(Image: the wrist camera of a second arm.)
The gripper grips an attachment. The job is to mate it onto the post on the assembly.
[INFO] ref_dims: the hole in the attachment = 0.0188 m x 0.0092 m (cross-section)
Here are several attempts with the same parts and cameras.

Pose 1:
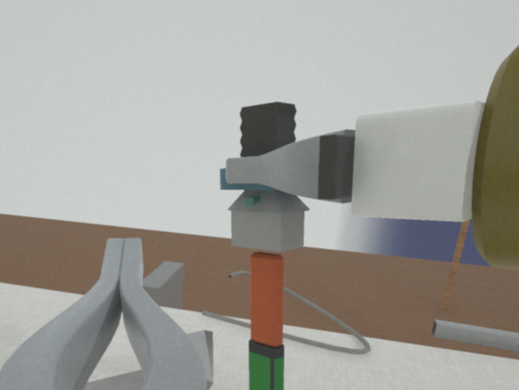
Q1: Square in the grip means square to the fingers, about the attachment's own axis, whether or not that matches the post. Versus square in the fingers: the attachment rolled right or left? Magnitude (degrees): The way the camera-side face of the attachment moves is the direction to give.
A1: 0 deg
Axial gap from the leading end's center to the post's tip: 4.0 mm

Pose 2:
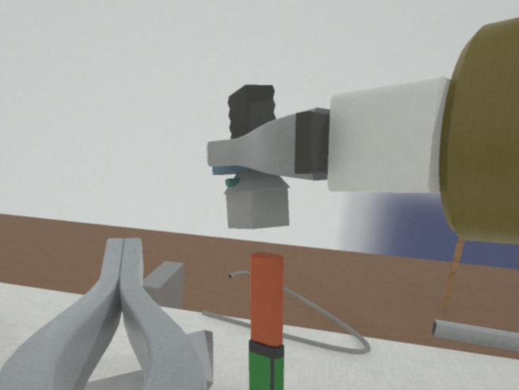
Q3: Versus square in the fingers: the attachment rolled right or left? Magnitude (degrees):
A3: Left, 27 deg
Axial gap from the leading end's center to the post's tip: 12.5 mm

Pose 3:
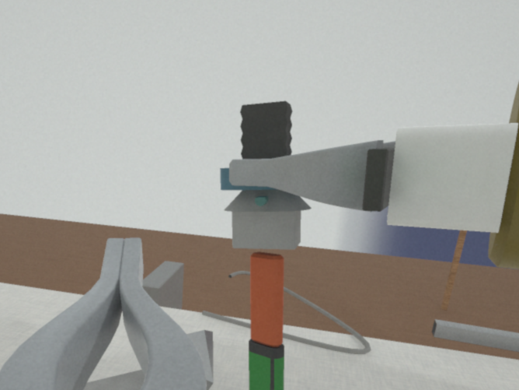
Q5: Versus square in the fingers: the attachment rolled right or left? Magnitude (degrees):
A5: Right, 12 deg
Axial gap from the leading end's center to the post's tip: 4.3 mm

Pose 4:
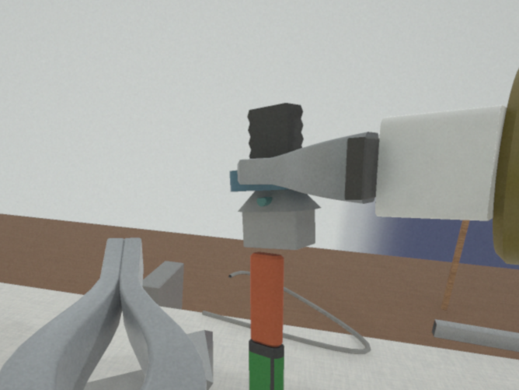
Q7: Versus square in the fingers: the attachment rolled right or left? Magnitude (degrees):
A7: 0 deg
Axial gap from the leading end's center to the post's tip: 3.6 mm

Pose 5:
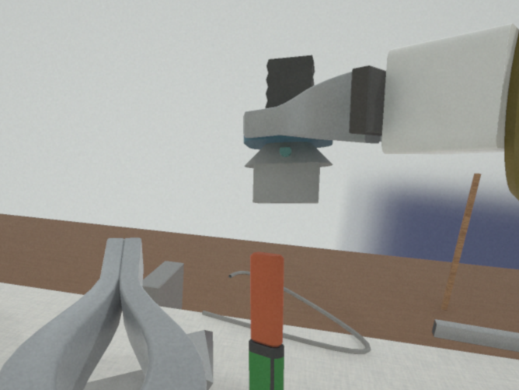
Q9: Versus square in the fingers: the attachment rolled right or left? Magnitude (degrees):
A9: Right, 28 deg
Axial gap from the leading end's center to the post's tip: 23.7 mm

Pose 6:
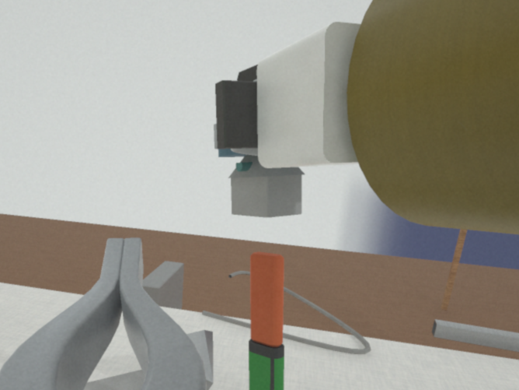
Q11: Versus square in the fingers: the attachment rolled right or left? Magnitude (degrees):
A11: Right, 6 deg
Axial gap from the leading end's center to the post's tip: 19.2 mm

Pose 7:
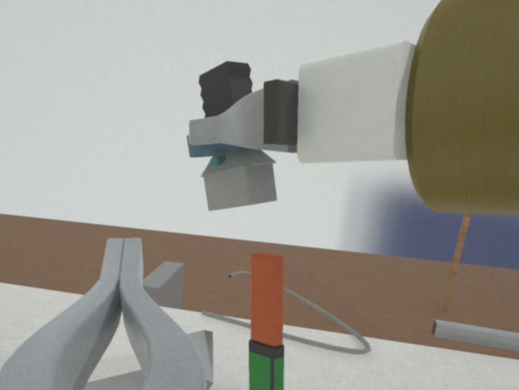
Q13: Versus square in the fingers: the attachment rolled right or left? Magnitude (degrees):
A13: Left, 6 deg
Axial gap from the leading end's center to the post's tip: 22.7 mm
